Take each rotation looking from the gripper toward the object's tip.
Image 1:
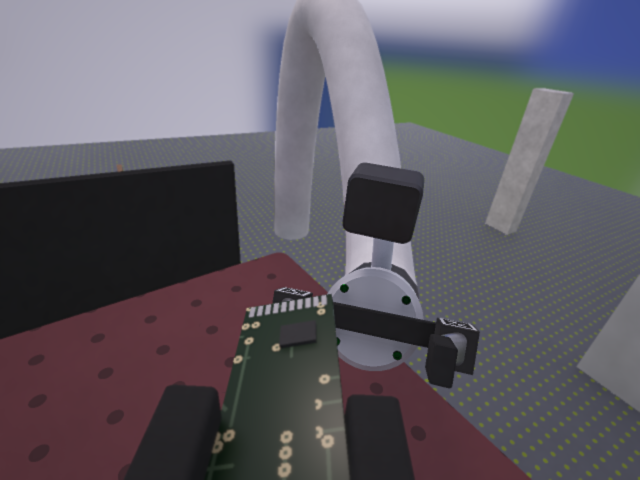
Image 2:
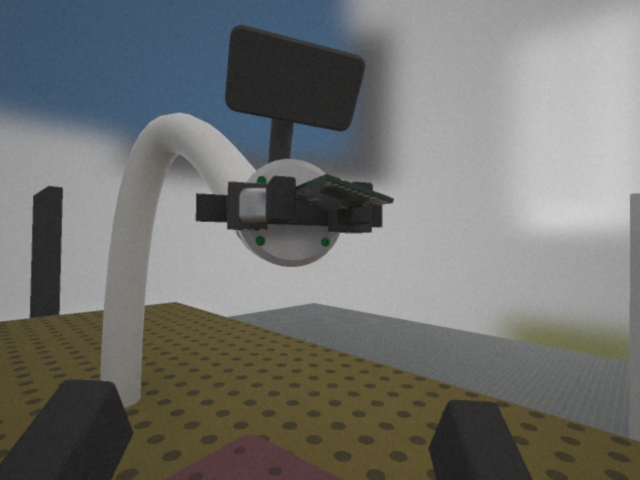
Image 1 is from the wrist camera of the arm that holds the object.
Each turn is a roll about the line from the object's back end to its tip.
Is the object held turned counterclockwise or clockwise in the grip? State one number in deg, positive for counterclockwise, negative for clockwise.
14

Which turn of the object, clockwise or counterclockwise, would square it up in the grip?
clockwise

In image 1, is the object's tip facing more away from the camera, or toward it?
away
